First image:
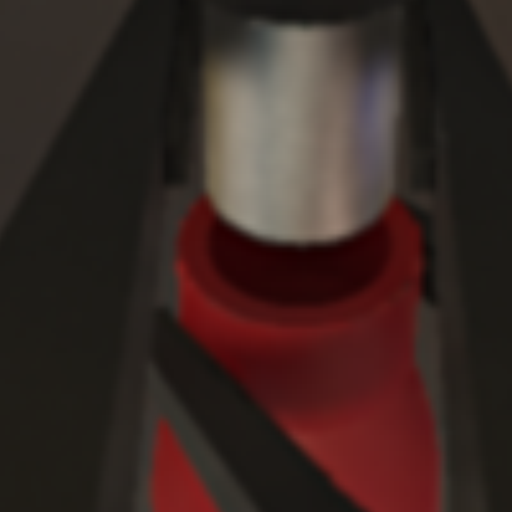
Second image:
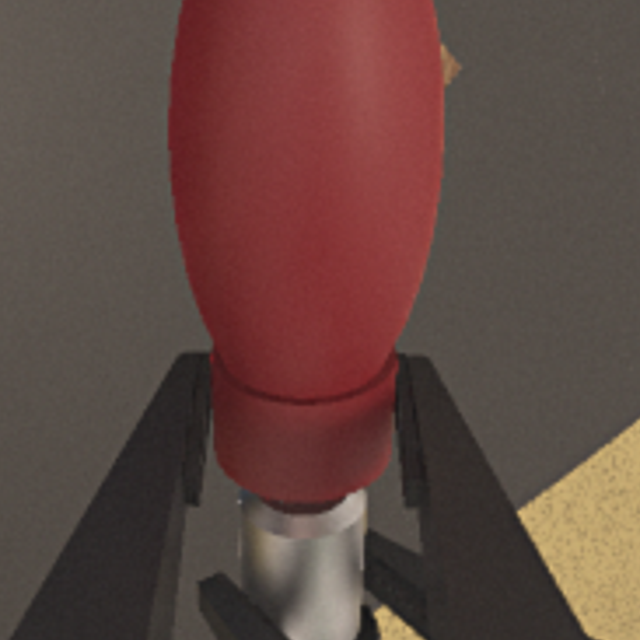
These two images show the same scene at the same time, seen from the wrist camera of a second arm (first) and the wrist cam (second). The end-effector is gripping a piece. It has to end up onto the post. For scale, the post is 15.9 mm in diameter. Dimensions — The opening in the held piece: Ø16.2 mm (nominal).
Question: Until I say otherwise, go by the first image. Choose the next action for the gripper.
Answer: It's lined up and straight, so guide it straight on.
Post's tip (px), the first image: [300, 194]
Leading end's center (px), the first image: [299, 242]
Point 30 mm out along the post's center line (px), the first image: [297, 412]
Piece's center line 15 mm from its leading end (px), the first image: [298, 352]
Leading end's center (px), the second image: [302, 448]
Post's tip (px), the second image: [302, 485]
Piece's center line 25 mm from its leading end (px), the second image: [304, 269]
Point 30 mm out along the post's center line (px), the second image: [304, 277]
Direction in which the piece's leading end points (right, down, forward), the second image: [-0.02, 0.95, 0.31]
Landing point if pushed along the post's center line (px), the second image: [302, 485]
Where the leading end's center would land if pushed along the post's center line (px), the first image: [300, 194]
